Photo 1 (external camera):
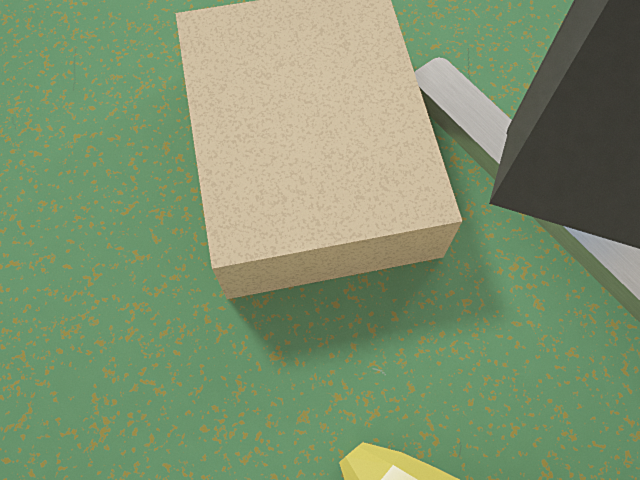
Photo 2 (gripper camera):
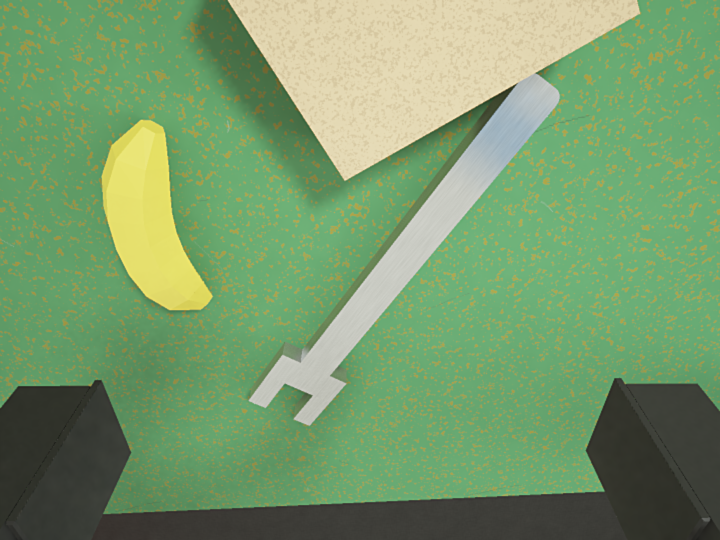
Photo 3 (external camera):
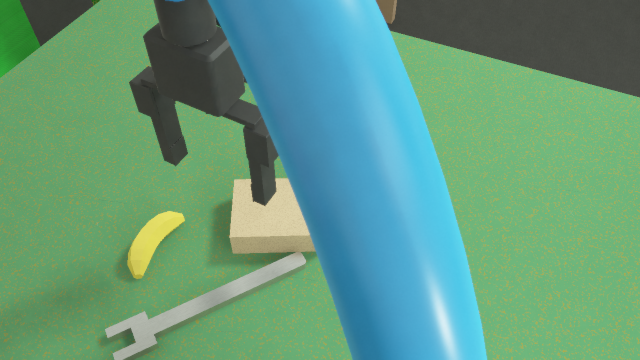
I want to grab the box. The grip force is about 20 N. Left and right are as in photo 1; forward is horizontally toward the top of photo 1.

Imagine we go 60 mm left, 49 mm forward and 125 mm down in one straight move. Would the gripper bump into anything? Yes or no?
Yes
